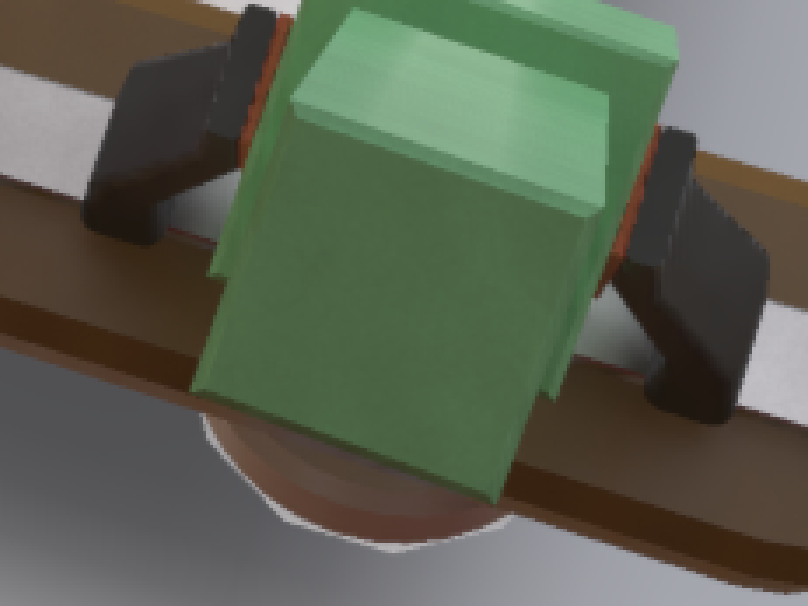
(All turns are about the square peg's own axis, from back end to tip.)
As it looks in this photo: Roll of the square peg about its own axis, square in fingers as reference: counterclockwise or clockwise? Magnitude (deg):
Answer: 3° clockwise

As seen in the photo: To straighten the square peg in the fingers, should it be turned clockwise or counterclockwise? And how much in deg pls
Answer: 3° counterclockwise

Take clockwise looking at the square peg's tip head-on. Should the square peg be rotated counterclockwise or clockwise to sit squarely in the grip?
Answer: Counterclockwise

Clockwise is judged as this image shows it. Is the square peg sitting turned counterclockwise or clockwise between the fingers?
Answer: Clockwise
